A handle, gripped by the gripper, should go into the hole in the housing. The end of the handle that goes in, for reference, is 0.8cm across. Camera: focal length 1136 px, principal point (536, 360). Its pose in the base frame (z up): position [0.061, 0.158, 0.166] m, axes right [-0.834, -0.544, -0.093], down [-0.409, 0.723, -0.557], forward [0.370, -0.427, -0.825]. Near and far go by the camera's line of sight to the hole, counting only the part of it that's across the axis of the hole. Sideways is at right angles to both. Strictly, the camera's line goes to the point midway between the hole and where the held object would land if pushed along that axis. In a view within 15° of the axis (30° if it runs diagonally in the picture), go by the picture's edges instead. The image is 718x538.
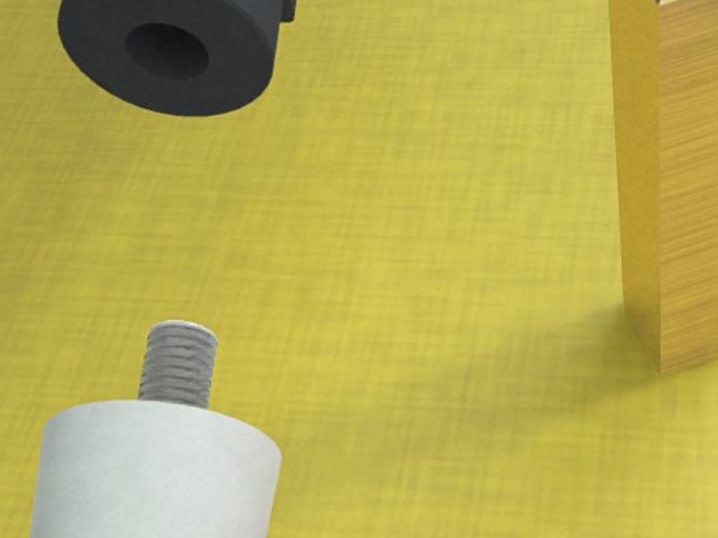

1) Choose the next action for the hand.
Move the handle 7 mm left and 22 mm closer to the camera. Then push it straight in.

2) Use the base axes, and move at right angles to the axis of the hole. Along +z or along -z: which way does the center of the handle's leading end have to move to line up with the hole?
+z

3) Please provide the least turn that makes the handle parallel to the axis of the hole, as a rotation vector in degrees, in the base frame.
[0, 0, 0]
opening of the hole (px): (167, 52)
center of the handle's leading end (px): (183, 335)
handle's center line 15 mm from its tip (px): (164, 455)
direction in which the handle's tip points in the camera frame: [0.00, -0.89, 0.46]
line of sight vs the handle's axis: 63°
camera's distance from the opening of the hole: 13.2 cm
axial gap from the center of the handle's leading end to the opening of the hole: 22 mm
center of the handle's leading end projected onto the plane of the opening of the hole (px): (209, 181)
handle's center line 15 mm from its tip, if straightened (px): (164, 455)
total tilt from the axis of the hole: 0°
